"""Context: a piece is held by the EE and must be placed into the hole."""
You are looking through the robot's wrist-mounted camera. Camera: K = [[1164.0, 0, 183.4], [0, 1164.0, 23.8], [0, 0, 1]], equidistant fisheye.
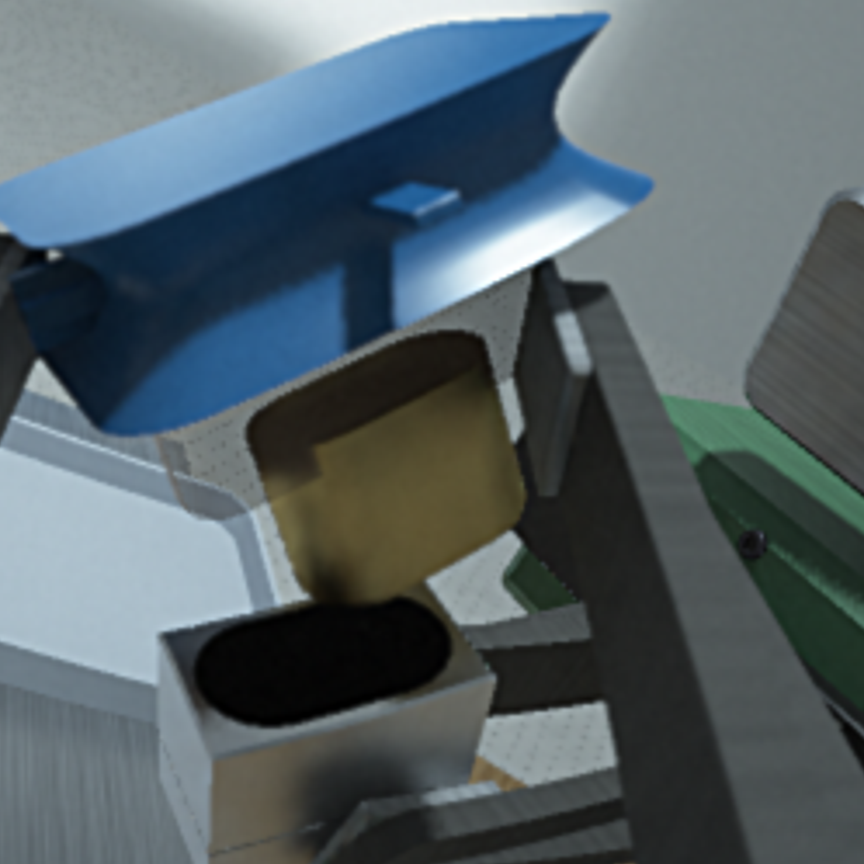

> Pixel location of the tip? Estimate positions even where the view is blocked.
[415, 543]
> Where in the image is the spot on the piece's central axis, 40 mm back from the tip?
[292, 150]
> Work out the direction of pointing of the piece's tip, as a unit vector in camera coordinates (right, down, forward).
[0.31, 0.95, 0.07]
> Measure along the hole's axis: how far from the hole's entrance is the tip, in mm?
4 mm
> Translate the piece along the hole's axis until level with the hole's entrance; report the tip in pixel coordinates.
[410, 576]
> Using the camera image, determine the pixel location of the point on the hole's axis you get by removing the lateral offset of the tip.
[328, 624]
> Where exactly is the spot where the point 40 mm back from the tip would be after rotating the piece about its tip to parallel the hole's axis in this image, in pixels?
[462, 156]
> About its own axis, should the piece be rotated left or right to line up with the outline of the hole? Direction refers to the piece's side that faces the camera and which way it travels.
Left
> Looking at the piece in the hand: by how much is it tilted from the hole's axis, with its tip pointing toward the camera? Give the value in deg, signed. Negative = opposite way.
8
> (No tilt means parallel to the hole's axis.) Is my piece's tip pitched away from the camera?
No.
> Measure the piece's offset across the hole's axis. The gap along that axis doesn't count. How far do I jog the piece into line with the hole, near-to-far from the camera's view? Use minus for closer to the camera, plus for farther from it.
-12 mm
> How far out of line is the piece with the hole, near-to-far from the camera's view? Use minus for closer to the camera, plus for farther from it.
+12 mm
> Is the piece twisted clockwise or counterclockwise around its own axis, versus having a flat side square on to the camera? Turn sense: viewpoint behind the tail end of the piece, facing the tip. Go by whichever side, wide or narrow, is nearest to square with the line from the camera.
Counterclockwise
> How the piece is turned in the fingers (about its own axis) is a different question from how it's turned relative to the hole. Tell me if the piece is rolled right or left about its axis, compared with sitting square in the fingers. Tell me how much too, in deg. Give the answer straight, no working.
Right, 26 degrees
